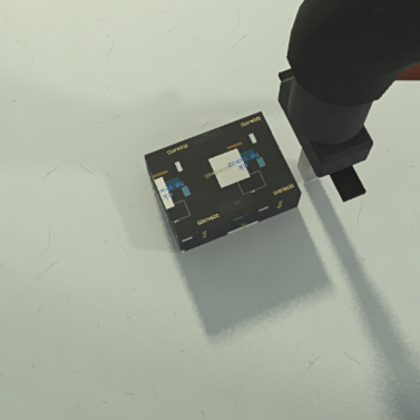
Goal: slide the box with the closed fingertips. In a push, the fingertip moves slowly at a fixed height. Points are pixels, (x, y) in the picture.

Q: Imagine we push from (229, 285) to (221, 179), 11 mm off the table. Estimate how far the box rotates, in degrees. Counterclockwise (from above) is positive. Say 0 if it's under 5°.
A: 0
